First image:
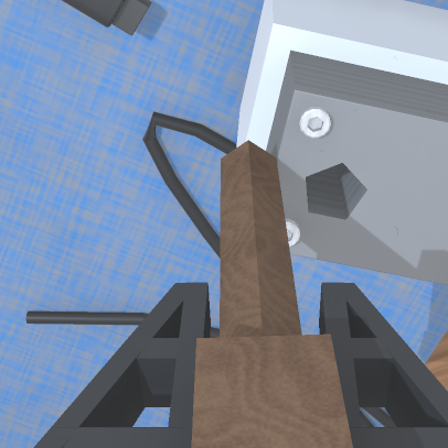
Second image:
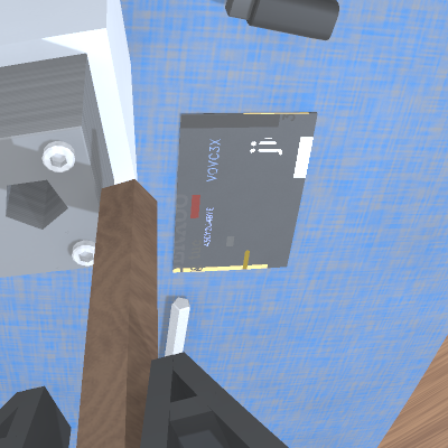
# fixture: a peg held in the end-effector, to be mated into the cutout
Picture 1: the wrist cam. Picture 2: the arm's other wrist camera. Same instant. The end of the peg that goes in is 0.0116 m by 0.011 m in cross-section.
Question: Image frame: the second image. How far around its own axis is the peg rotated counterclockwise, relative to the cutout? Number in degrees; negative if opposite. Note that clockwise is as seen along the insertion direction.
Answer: 13
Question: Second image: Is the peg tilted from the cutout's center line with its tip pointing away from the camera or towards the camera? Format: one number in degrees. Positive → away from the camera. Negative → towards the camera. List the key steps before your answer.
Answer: If it were straight, the peg would be seen about 40° from end-on
It's seen about 39° from end-on
Its rear end leans 40 - 39 = 1° towards the camera, so its tip points away from the camera
=> 1
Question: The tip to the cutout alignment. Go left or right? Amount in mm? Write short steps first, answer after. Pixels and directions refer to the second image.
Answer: Tip at (127, 201), cutout at (34, 204)
Gap along the axis ≈ 0.5 mm
Pushed straight in, it lands at (127, 200)
Its miss has a component of 92.9 px right
Scale that way ≈ 4.9 px/mm
Offset = 92.9 / 4.9 = 19.0 mm
=> 19.0 mm left
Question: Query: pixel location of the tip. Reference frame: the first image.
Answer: (248, 166)
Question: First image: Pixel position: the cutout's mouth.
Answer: (334, 192)
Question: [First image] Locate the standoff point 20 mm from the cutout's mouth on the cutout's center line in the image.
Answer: (342, 238)
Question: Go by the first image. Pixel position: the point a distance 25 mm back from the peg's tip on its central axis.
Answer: (252, 227)
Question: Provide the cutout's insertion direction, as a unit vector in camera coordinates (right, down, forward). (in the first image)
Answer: [0.00, -0.39, 0.92]
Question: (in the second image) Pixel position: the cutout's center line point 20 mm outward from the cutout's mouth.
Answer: (24, 275)
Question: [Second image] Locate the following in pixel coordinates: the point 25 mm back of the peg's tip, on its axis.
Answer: (122, 292)
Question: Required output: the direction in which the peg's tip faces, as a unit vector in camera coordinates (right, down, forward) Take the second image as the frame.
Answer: [-0.03, -0.53, 0.85]
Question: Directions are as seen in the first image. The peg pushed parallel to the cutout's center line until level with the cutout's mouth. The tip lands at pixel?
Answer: (248, 165)
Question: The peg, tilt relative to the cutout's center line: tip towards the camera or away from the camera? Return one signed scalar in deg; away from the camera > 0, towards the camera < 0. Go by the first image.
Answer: -3
